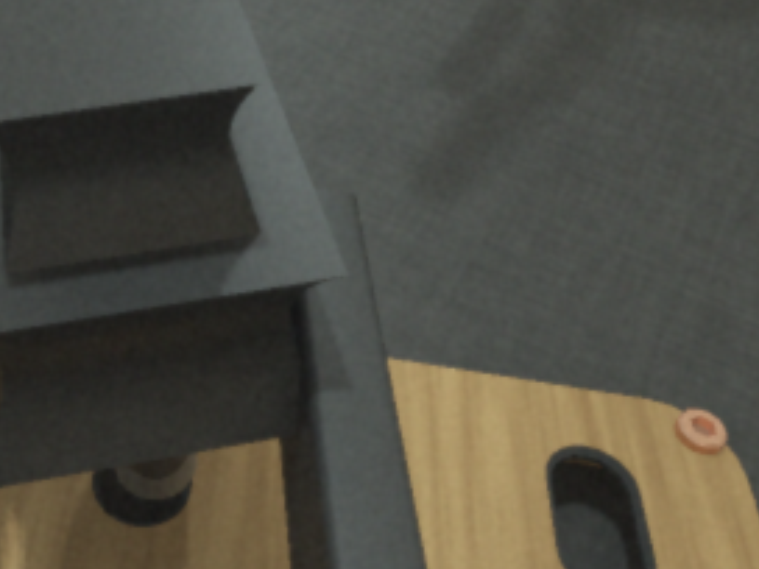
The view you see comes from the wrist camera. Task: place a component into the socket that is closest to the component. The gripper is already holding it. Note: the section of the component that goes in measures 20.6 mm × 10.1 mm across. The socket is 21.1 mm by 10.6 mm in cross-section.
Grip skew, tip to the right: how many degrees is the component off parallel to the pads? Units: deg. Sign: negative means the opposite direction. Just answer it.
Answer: 9
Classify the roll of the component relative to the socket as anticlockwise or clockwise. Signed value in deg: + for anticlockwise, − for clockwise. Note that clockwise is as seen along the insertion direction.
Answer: 17
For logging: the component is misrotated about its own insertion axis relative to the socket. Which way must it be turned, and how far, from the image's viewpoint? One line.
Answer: clockwise 17 degrees
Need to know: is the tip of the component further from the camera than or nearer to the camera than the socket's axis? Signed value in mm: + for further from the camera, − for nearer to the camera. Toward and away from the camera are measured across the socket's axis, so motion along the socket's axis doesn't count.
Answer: 0.0
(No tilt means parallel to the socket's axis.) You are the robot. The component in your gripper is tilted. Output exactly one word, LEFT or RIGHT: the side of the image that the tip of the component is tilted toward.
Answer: RIGHT
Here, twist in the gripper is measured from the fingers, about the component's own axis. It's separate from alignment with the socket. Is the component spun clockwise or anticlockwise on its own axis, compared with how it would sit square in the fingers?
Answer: anticlockwise
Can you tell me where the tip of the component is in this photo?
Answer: (151, 434)
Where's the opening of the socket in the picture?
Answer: (148, 447)
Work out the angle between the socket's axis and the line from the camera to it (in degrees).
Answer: 35
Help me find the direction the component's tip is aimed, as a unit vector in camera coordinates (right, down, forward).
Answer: [0.05, 0.77, 0.63]
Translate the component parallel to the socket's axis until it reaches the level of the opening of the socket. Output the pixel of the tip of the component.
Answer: (149, 447)
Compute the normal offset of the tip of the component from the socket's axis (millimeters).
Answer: 0.1
